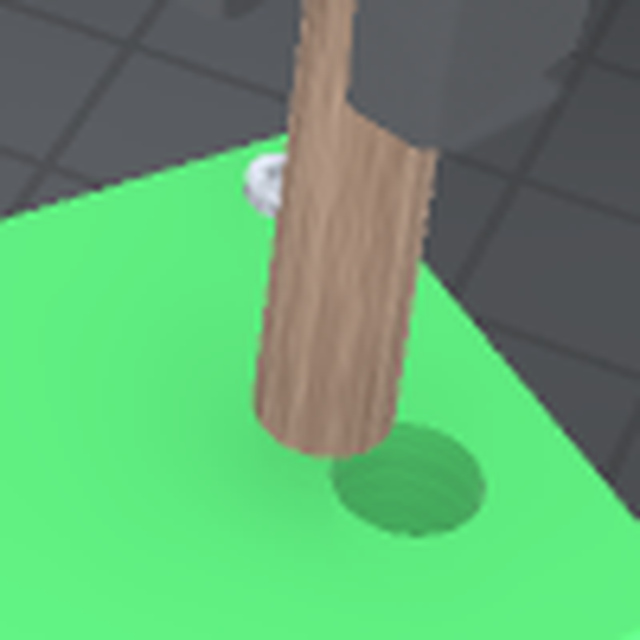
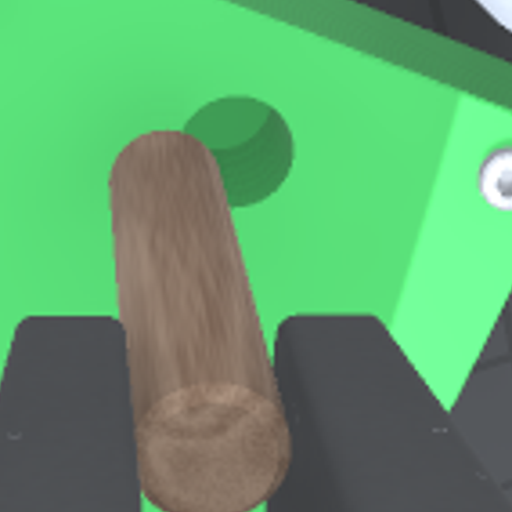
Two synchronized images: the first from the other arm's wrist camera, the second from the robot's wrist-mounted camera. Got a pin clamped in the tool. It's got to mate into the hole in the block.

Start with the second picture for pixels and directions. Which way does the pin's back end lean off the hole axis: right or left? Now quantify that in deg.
0°
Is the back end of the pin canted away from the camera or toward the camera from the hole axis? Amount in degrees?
0°
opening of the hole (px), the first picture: [408, 478]
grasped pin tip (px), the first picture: [322, 415]
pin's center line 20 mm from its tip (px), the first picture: [356, 181]
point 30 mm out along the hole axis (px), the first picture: [466, 122]
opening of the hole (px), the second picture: [235, 152]
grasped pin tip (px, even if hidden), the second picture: [164, 179]
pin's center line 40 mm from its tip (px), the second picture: [205, 423]
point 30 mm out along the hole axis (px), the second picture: [283, 308]
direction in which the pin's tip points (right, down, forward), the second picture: [0.00, -0.35, 0.94]
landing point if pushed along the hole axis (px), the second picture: [162, 170]
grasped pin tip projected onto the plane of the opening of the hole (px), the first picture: [318, 440]
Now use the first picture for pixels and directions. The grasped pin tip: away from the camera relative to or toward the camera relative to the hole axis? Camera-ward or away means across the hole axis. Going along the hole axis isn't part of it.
away
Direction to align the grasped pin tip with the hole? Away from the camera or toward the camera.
toward
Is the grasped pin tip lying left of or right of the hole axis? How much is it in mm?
left, 6.0 mm
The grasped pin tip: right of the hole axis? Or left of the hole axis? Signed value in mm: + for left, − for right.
6.0
